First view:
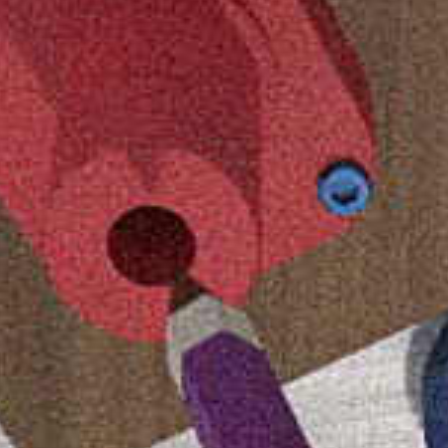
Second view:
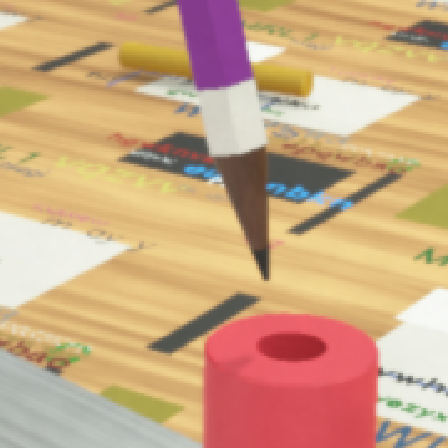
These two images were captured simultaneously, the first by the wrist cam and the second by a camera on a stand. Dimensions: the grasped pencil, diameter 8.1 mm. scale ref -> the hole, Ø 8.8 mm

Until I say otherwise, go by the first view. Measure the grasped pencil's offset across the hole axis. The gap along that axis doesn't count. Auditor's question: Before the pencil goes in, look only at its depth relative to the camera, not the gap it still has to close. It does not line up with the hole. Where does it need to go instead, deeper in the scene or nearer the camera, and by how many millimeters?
Deeper in the scene, 2 mm
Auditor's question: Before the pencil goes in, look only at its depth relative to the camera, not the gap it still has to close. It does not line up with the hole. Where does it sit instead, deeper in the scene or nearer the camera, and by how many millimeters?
Nearer the camera, 2 mm
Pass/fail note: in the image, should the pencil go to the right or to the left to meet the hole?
To the left
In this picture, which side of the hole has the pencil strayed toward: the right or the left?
It has strayed toward the right.
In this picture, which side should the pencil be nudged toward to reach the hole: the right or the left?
It should be nudged toward the left.
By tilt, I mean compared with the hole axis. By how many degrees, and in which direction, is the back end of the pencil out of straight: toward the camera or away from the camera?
9°, toward the camera
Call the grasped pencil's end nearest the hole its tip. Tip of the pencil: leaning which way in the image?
Left
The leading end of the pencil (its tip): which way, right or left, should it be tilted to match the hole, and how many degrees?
Right, 10°
